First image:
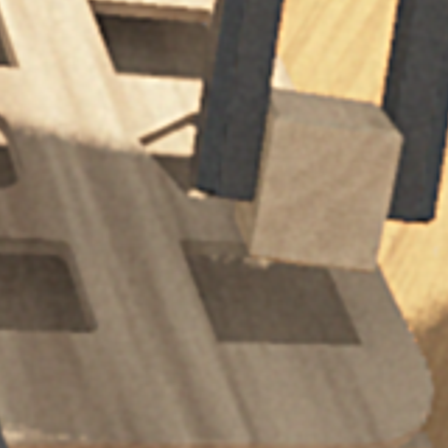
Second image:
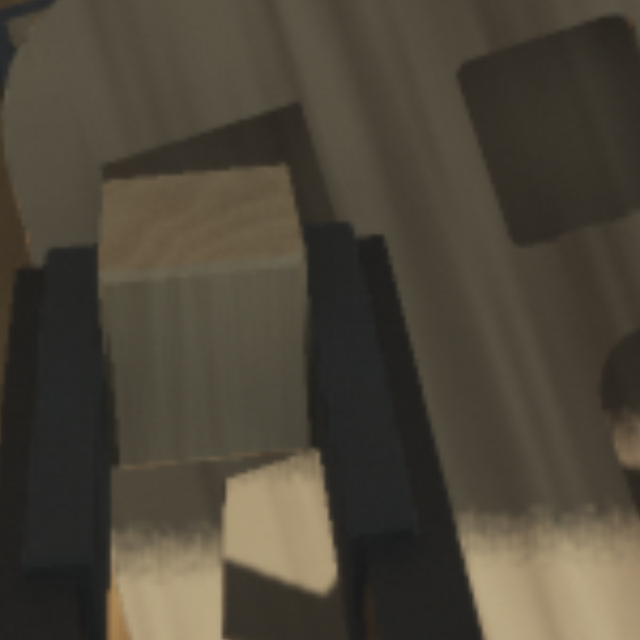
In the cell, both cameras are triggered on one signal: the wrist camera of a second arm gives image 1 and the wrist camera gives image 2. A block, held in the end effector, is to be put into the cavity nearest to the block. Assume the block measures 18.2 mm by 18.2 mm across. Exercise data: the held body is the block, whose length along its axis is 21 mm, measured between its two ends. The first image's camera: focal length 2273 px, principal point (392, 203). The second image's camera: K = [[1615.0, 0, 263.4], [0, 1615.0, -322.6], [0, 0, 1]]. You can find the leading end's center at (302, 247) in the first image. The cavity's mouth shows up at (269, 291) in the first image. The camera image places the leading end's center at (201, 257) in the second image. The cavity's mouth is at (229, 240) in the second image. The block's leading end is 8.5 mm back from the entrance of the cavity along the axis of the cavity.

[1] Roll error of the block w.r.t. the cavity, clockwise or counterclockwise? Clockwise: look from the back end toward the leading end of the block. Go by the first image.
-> clockwise

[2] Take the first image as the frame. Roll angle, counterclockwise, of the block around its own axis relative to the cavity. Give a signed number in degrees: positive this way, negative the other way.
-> -13

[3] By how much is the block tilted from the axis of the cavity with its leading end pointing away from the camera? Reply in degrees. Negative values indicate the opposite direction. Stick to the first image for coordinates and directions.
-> -19

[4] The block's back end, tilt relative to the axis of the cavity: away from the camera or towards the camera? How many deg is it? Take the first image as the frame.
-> away, 19°

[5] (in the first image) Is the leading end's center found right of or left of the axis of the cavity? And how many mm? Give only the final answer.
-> right, 2.2 mm

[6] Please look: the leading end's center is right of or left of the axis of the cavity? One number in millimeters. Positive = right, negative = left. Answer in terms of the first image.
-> 2.2

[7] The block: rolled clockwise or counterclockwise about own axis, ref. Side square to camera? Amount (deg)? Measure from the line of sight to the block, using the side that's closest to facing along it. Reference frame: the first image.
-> counterclockwise, 12°

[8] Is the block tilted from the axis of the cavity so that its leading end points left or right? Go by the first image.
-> right
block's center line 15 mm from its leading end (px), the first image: (321, 149)
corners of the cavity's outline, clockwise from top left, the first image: (177, 238), (318, 245), (363, 345), (217, 342)
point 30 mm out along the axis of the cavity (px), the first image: (329, 129)
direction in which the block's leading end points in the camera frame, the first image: [-0.19, 0.95, 0.25]
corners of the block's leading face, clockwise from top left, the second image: (111, 184), (279, 169), (289, 328), (123, 344)
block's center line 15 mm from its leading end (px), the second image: (206, 331)
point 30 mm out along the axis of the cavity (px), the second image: (215, 269)
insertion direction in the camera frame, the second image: [0.02, 0.25, 0.97]
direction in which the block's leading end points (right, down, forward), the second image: [-0.07, -0.10, 0.99]
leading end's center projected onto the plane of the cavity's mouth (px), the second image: (206, 249)
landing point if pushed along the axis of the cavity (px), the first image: (286, 292)
